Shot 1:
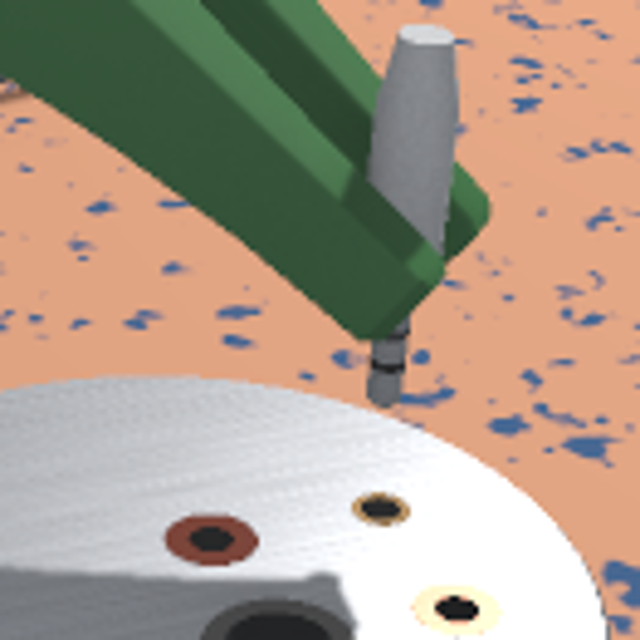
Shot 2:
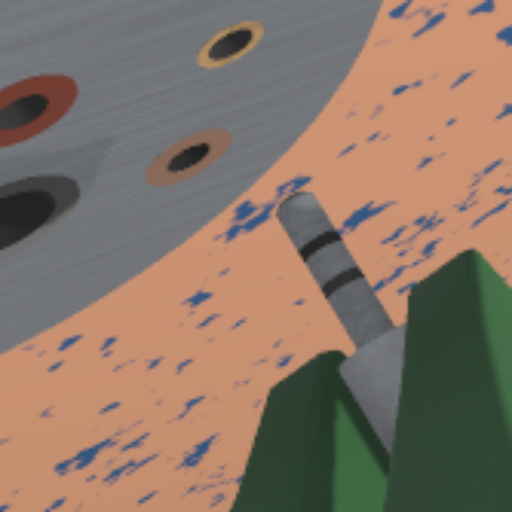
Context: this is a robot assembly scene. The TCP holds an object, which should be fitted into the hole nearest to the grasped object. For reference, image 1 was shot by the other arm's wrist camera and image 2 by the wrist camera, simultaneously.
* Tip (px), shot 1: (382,401)
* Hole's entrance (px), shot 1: (380,509)
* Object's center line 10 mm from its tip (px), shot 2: (355,303)
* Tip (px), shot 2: (291,199)
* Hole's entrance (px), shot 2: (230,44)
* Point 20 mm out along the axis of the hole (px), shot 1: (396,335)
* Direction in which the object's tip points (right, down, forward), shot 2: [-0.52, -0.84, 0.18]
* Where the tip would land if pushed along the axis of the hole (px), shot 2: (208,61)
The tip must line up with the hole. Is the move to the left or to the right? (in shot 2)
Right
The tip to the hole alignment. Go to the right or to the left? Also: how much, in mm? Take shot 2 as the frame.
2 mm right
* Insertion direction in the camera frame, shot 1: [-0.11, 0.79, 0.61]
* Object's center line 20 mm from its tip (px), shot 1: (404,217)
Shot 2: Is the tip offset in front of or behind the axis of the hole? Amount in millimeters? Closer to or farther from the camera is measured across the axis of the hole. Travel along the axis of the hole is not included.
1 mm behind
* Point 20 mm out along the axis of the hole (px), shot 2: (352,246)
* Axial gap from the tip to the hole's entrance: 14 mm
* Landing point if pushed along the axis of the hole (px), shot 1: (372,520)
